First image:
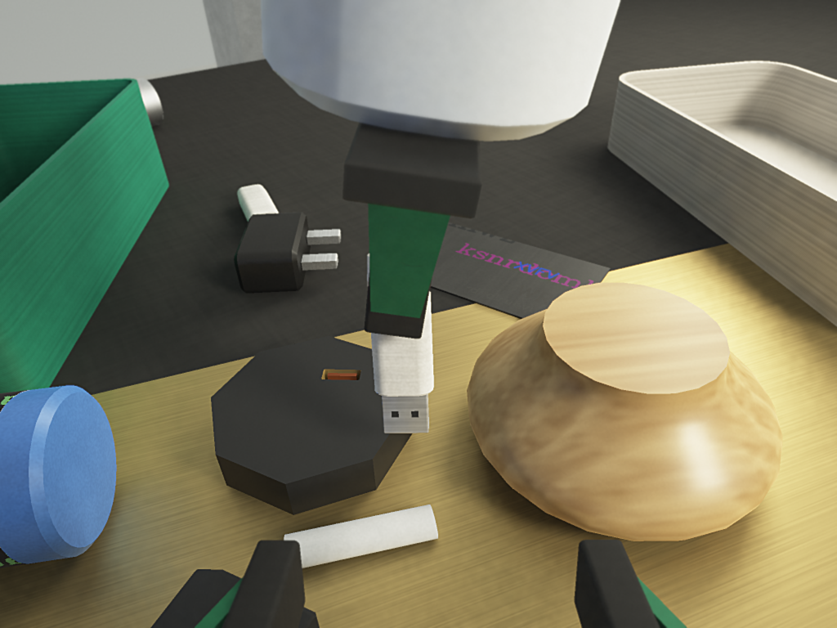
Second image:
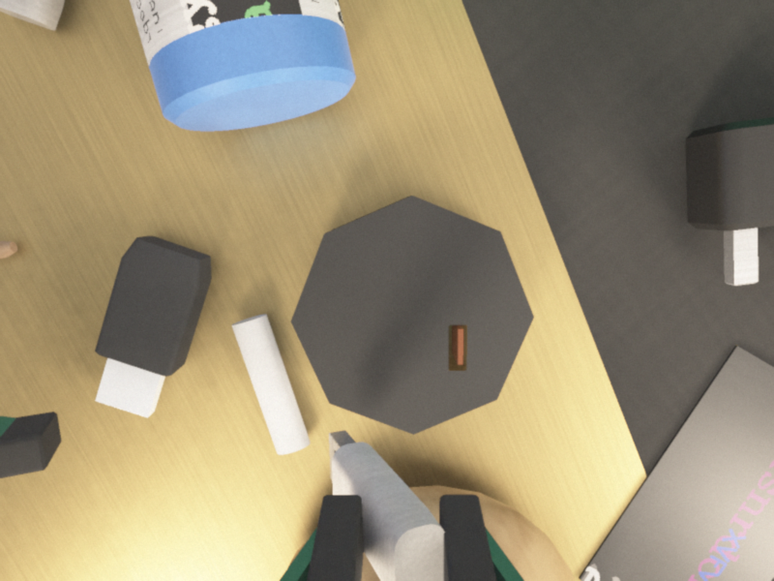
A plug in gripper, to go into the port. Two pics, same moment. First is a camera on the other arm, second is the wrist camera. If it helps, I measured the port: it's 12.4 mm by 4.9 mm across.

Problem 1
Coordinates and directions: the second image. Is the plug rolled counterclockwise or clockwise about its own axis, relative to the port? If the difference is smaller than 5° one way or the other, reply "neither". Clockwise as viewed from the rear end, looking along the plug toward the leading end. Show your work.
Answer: Across its leading end, its midline runs from (329, 455) to (346, 452)
Matched to the port, that would run from (329, 455) to (346, 452)
So it's rolled about 0°
Answer: neither

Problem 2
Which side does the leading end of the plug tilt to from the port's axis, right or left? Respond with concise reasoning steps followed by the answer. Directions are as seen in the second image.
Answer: Leading end at (338, 454)
30 mm back along its center line: (381, 512)
If it were straight, that would be at (328, 525)
The difference has a component of 53.1 px right
At about 5.1 px/mm, that's 53.1 / 5.1 = 10.4 mm
Its rear end leans asin(10.4 / 30) = 20° that way, so its leading end points left
Answer: Left

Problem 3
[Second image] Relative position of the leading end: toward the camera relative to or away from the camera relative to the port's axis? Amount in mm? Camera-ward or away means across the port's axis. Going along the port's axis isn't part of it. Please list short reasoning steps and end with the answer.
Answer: The second image: leading end at (338, 454), port at (457, 348)
The first image: leading end at (406, 429), port at (341, 374)
Let g be the gap along the axis, d the offset away from the second image's camera, and s the offset to the right in the second image
s ≈ -34.1 mm
In the second image it looks 7.6 mm out along the axis: 0.31 g + 0.87 d + 0.38 s = 7.6
In the first image it looks -17.4 mm out along the axis: 0.74 g - 0.09 d + 0.66 s = -17.4
Solving: g = 9.4 mm, d = 20.3 mm
Answer: 20.3 mm away

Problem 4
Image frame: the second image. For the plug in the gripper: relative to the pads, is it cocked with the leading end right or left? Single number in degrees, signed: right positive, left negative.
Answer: -23
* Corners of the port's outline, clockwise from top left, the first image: (324, 369), (361, 369), (359, 380), (321, 379)
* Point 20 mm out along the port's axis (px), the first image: (334, 326)
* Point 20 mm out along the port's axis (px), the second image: (471, 371)
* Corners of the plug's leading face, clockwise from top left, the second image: (328, 432), (345, 429), (347, 475), (330, 478)
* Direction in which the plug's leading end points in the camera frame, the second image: [-0.37, -0.10, 0.92]
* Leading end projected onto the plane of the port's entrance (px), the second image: (340, 438)
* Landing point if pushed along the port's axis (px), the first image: (408, 452)
